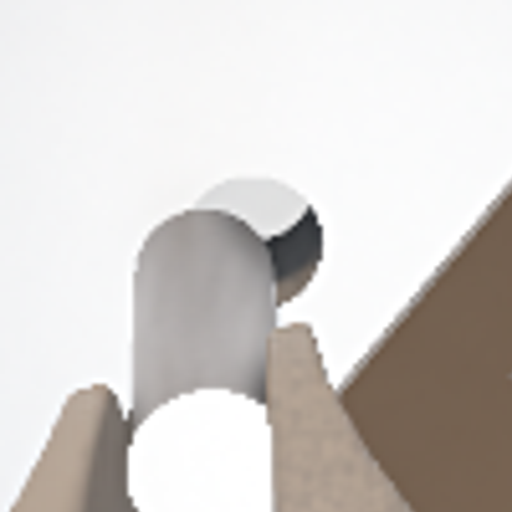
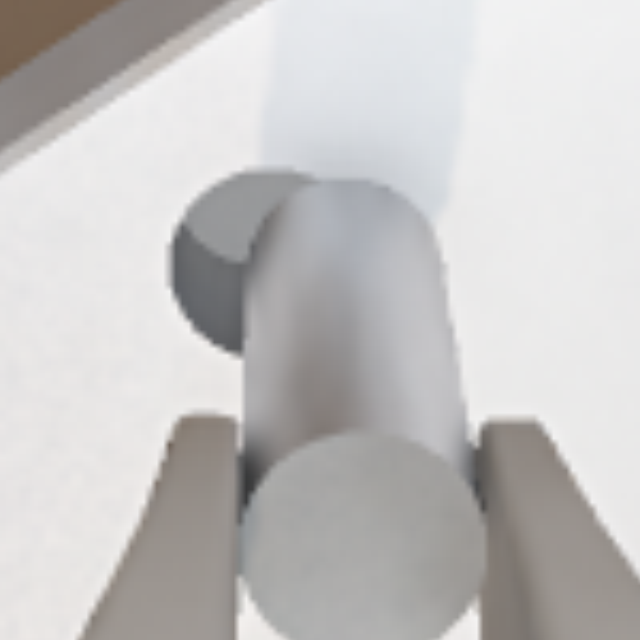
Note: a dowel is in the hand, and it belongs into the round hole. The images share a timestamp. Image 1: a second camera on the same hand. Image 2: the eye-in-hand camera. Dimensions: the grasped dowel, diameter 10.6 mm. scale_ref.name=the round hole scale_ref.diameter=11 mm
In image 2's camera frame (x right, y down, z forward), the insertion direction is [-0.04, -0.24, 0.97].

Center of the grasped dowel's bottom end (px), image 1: (203, 275)
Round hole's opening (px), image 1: (252, 244)
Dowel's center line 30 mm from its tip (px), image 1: (209, 416)
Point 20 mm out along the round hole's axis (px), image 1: (255, 333)
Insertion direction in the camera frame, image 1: [0.01, -0.38, 0.93]
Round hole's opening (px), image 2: (269, 265)
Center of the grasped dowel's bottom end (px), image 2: (345, 272)
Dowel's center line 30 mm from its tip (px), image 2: (358, 470)
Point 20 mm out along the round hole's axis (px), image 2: (277, 384)
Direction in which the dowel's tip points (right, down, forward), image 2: [-0.01, -0.25, 0.97]
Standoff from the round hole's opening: 2.6 mm
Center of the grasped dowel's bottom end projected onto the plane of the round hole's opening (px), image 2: (343, 258)
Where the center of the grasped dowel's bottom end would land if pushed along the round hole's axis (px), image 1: (204, 264)

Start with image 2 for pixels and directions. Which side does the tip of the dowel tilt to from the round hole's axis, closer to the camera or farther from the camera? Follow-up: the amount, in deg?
0°

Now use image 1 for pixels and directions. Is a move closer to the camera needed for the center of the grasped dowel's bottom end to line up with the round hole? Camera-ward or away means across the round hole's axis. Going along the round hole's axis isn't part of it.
Yes

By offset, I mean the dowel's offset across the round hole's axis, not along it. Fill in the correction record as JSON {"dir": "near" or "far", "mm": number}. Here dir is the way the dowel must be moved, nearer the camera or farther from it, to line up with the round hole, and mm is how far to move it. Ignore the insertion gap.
{"dir": "near", "mm": 1.6}

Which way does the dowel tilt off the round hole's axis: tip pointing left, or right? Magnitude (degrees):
Left, 1°
